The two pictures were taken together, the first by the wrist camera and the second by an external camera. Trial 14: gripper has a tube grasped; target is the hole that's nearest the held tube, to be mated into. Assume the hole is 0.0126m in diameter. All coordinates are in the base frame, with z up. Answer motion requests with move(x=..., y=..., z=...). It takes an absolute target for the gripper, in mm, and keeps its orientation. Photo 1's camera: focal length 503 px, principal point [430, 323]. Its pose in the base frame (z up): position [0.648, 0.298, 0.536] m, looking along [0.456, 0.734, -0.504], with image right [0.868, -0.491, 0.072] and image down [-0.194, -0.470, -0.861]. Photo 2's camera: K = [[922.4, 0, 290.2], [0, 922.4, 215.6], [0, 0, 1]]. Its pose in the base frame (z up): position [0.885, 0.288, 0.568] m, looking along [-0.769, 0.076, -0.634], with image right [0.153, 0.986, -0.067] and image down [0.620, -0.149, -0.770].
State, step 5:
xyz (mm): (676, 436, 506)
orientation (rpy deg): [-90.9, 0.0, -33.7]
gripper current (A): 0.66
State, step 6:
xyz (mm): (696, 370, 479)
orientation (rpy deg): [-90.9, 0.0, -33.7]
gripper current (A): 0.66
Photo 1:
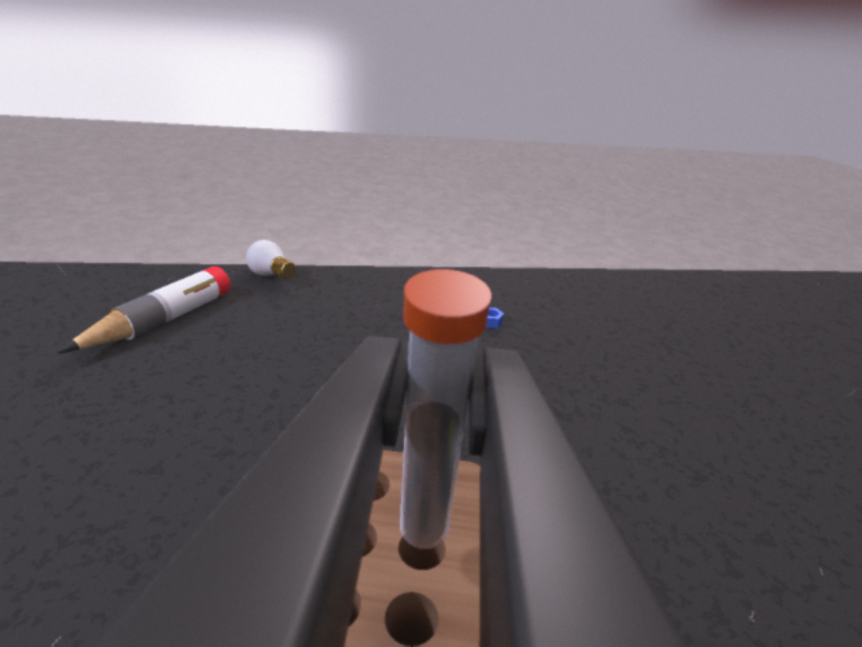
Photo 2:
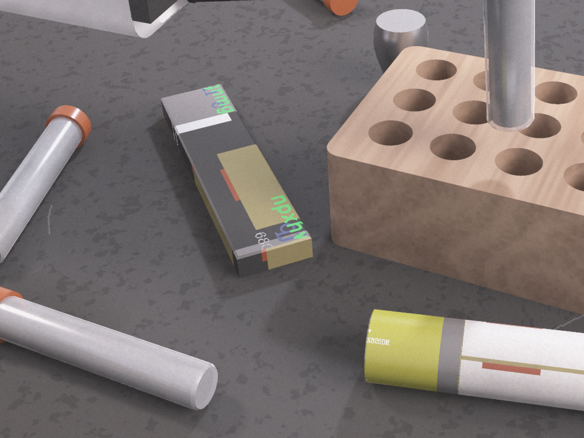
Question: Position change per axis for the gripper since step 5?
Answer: (20, -66, -27)

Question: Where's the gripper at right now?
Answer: (696, 370, 479)

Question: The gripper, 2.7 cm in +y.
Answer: move(x=696, y=397, z=479)

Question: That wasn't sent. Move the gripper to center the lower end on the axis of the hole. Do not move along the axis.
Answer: move(x=698, y=373, z=479)
